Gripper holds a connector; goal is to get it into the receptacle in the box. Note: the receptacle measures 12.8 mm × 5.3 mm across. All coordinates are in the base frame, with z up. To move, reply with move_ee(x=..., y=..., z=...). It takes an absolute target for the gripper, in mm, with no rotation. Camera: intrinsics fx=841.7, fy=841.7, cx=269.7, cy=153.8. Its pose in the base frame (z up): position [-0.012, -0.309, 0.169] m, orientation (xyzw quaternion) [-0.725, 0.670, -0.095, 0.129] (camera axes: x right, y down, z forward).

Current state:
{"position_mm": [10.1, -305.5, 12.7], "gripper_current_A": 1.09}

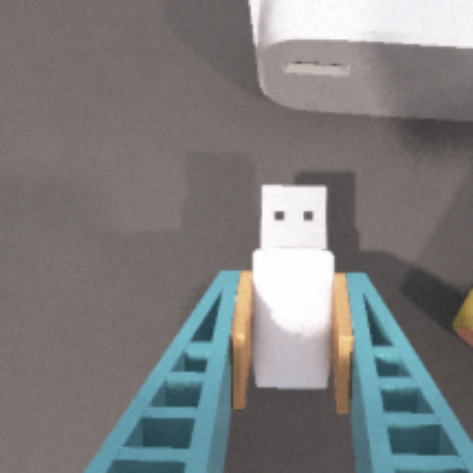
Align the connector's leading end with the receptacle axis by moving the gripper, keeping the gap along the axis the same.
move_ee(x=10.1, y=-307.8, z=15.0)

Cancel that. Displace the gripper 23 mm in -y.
move_ee(x=10.1, y=-328.5, z=12.7)
